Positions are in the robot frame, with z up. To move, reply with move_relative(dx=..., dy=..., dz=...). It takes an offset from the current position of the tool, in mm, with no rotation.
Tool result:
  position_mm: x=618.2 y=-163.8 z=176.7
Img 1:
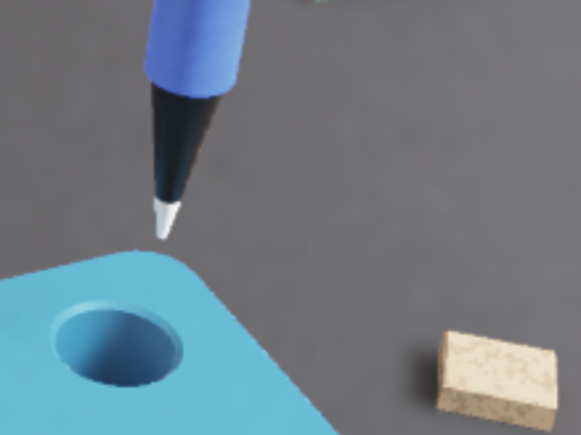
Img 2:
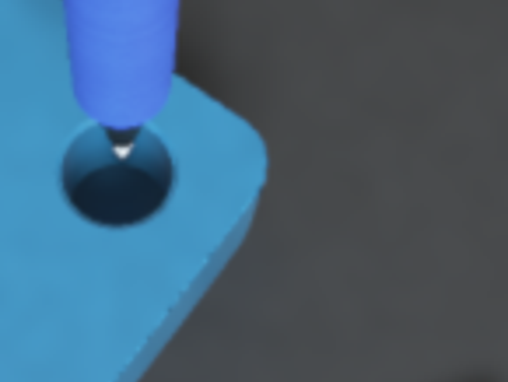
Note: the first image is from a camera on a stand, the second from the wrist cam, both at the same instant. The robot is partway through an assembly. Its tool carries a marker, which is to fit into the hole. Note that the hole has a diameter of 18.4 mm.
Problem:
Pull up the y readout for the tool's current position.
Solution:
-163.8 mm

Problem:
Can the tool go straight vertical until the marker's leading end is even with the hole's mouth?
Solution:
move_relative(dx=0.0, dy=0.0, dz=-21.1)
